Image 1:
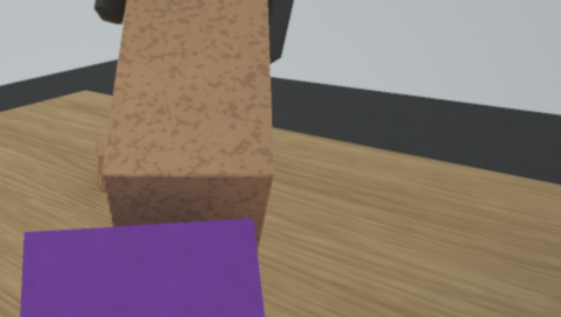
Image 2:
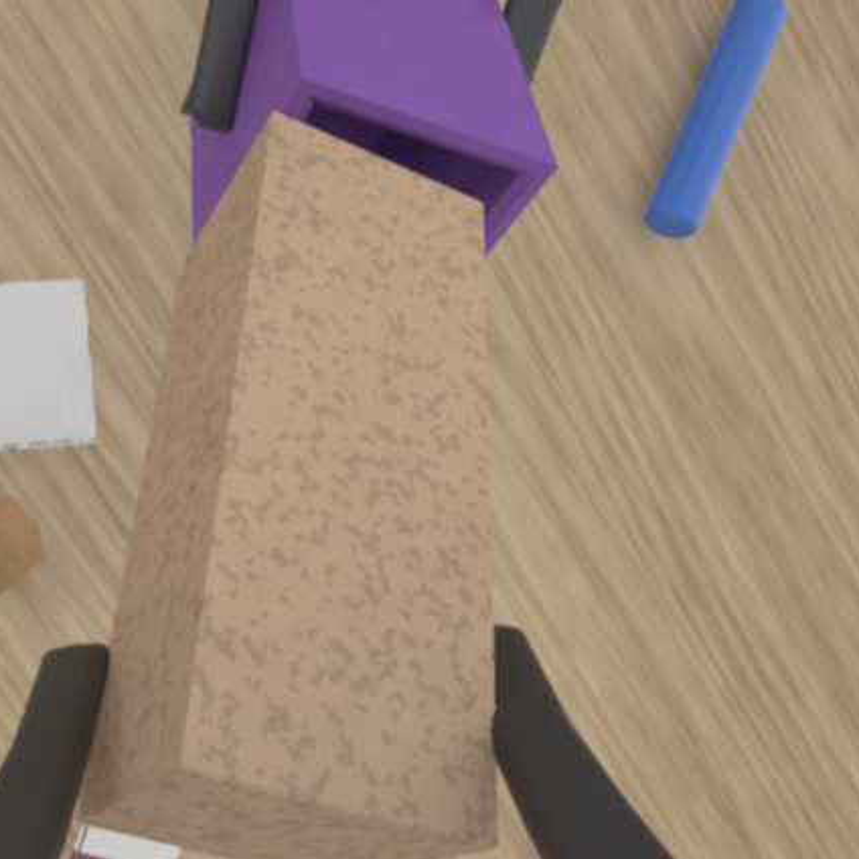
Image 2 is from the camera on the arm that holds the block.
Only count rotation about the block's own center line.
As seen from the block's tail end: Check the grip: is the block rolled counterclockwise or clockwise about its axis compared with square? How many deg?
Clockwise, 28°
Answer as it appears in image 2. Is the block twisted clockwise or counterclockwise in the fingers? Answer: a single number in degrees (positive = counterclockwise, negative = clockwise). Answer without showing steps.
-28
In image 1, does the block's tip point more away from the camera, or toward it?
Toward
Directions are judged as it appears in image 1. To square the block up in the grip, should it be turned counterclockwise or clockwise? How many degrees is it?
Clockwise, 28°
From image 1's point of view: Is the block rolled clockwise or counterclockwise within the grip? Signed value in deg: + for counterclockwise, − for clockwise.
28
